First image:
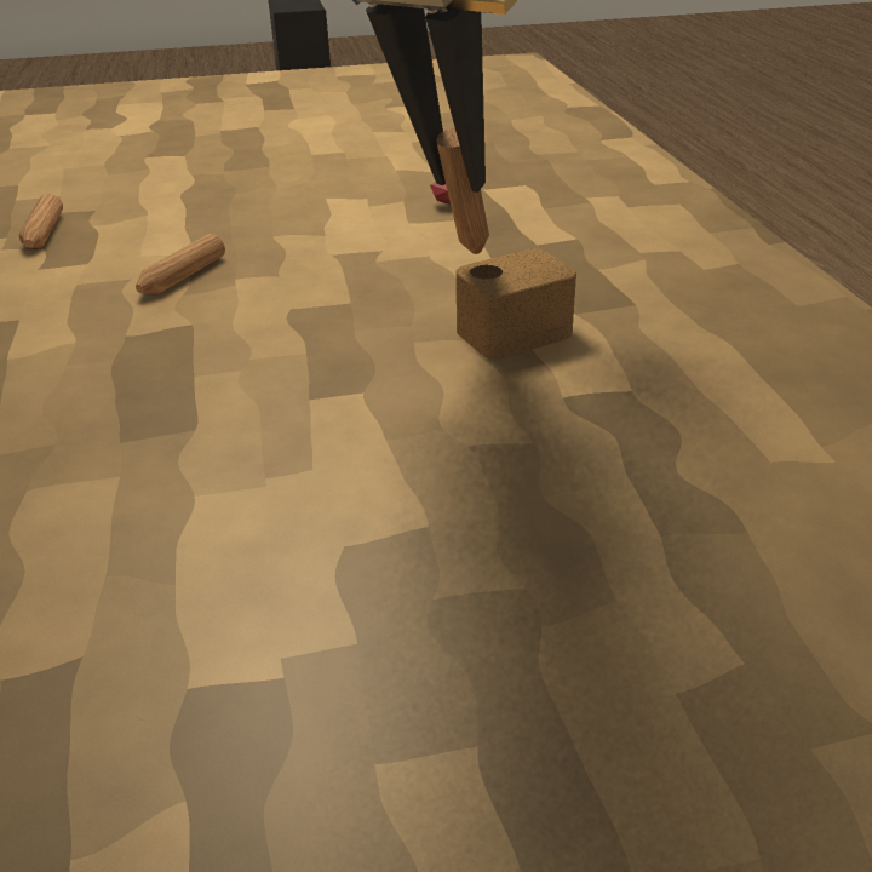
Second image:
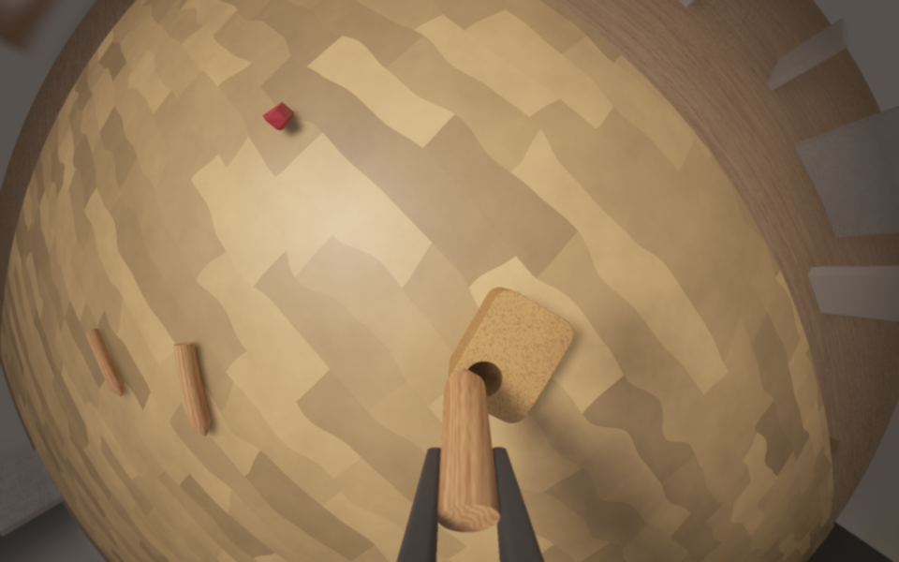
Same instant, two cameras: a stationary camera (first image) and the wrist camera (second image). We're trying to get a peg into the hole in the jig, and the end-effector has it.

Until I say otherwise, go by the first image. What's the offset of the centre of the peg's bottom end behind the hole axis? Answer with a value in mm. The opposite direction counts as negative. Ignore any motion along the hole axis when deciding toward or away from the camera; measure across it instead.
+10.1
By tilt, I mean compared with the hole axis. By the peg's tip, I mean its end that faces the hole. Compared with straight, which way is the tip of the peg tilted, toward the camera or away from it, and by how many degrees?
Away from the camera, 16°
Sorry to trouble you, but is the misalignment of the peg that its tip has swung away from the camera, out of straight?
Yes
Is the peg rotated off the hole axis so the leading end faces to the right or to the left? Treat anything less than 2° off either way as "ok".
right
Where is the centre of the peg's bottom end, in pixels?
(476, 250)
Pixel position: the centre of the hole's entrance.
(486, 271)
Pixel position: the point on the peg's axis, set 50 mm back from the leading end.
(462, 182)
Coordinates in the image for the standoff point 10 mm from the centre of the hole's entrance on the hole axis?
(486, 256)
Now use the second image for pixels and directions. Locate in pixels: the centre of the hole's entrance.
(483, 379)
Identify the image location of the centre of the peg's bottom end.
(464, 374)
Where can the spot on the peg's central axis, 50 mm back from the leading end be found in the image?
(466, 451)
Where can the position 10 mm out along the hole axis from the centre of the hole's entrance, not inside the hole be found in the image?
(484, 385)
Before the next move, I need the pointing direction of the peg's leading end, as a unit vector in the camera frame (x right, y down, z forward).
[0.02, -0.33, 0.94]
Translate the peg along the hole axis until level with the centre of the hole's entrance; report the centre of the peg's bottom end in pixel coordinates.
(463, 369)
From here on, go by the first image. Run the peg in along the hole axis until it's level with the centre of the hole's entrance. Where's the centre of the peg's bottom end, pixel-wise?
(476, 264)
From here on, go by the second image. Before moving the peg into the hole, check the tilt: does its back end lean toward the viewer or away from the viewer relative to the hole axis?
away
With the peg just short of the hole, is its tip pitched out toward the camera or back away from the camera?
Out toward the camera
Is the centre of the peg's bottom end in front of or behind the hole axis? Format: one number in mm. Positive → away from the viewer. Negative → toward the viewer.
-7.6
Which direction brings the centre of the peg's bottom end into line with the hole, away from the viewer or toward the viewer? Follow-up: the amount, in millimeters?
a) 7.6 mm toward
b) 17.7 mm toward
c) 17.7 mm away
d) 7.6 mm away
d
